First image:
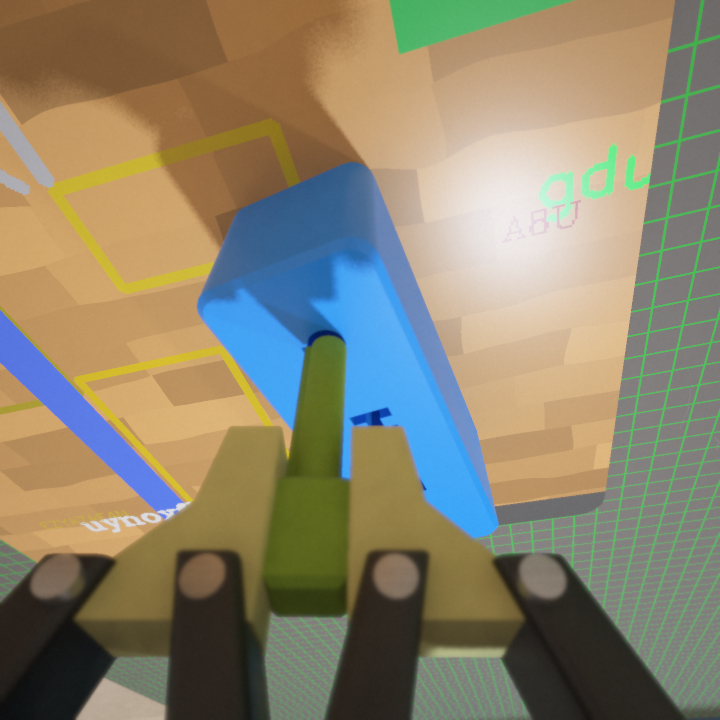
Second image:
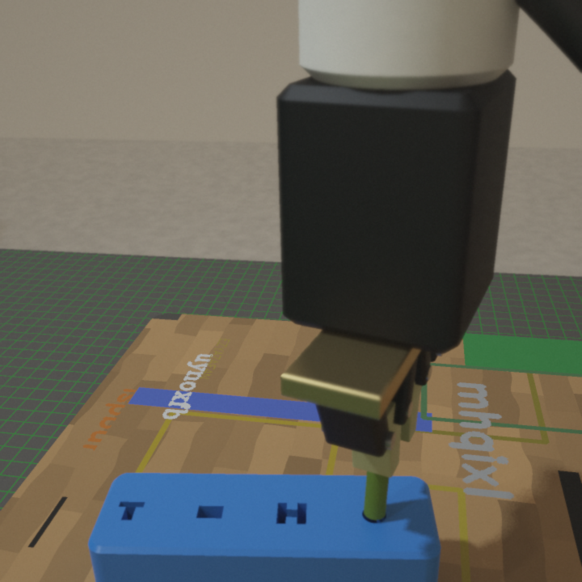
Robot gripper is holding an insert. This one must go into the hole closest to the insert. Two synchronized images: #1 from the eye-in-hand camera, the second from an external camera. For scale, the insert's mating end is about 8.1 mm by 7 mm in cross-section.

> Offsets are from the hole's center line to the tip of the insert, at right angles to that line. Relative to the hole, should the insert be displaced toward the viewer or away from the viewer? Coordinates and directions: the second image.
Away from the viewer
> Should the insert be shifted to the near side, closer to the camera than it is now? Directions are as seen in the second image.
No
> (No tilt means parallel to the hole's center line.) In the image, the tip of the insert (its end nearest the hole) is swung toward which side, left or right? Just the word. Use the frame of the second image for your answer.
left
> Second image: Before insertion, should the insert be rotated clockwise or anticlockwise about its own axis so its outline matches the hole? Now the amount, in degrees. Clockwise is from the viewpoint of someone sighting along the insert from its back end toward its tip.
23 degrees anticlockwise
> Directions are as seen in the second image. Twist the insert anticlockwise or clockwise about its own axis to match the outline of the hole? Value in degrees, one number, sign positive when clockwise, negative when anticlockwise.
-23
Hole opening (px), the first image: (326, 345)
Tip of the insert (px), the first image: (329, 349)
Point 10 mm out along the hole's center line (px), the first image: (323, 380)
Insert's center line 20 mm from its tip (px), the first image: (322, 426)
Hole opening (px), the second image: (374, 514)
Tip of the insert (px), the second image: (374, 511)
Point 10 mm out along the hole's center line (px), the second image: (375, 490)
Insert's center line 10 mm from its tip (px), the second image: (376, 487)
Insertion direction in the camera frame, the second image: [0.02, 0.90, 0.43]
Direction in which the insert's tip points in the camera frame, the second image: [-0.02, 0.90, 0.44]
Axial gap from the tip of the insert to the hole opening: 1.7 mm
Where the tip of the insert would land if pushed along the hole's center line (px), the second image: (374, 516)
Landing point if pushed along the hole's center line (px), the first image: (329, 344)
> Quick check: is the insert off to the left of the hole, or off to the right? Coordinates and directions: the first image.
It's off to the right.
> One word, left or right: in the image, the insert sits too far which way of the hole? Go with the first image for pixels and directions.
right
